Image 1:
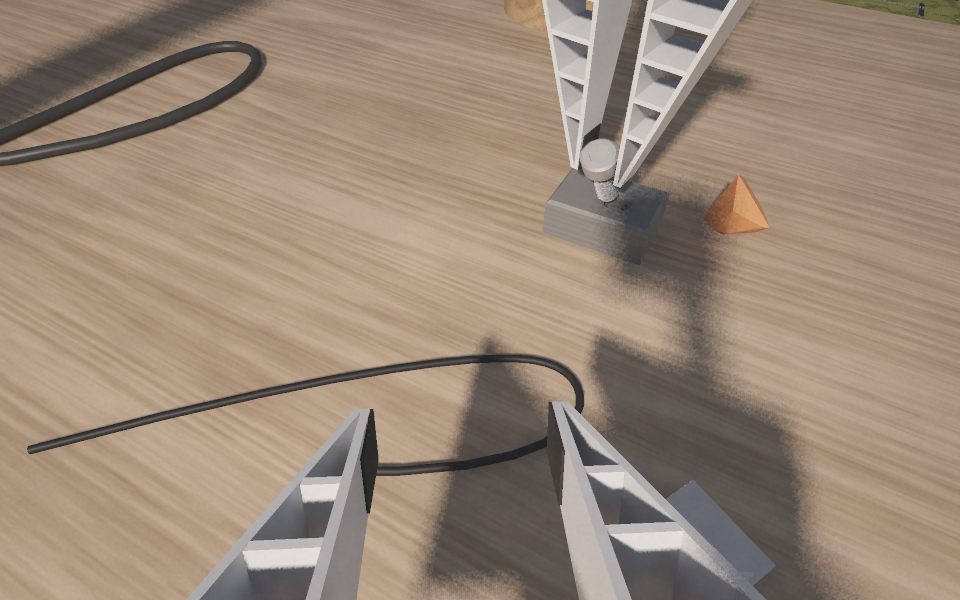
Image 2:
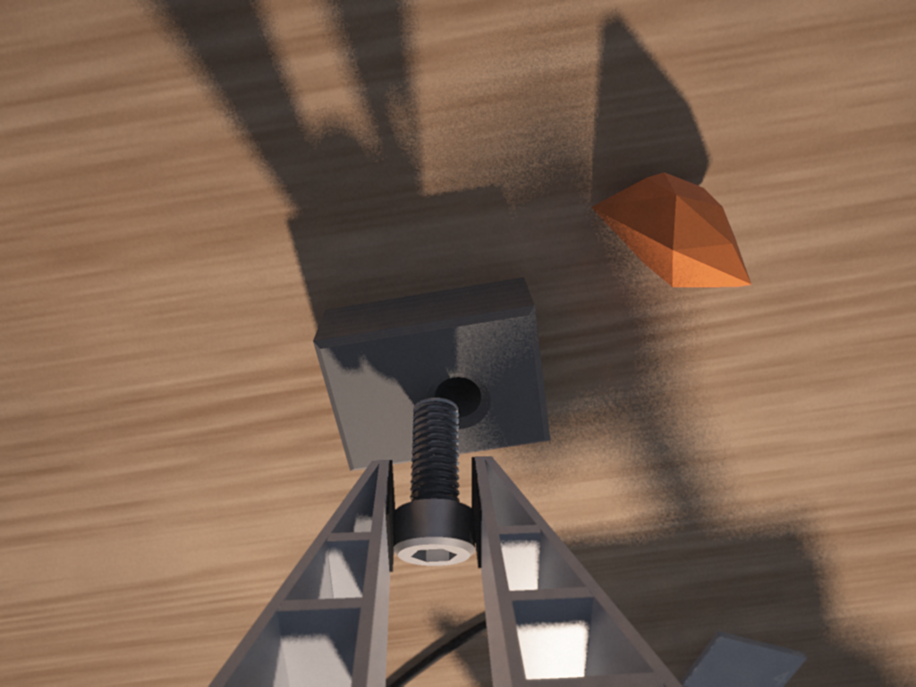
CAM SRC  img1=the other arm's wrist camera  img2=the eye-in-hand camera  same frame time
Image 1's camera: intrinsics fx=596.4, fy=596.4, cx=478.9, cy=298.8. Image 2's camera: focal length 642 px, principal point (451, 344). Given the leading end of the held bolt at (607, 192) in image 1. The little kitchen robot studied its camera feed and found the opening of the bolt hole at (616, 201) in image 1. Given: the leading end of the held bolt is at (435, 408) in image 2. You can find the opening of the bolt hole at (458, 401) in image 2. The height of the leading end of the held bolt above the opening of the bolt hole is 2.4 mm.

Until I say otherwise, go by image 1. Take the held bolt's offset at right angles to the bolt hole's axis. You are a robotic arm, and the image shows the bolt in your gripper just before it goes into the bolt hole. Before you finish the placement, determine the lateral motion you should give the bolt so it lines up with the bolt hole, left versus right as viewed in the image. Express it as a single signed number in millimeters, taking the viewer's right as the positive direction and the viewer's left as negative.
+4.6 mm
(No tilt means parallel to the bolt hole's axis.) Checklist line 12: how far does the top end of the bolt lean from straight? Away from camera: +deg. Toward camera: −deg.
-28°
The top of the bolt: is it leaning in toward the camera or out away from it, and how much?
In toward the camera, 28 degrees
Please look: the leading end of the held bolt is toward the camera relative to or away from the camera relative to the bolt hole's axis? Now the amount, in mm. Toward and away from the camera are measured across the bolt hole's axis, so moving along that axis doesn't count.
Away, 1.8 mm
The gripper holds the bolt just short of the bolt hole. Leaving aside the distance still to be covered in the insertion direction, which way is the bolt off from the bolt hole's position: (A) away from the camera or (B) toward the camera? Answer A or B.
A
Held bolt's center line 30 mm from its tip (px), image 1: (599, 155)
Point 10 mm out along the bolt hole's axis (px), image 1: (620, 182)
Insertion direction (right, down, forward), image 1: [-0.01, 0.70, 0.72]
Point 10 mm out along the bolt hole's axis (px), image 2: (459, 426)
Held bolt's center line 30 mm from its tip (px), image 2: (434, 547)
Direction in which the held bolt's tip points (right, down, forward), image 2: [0.00, -0.82, 0.57]
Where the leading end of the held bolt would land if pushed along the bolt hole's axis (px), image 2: (435, 402)
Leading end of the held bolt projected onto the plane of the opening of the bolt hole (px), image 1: (606, 196)
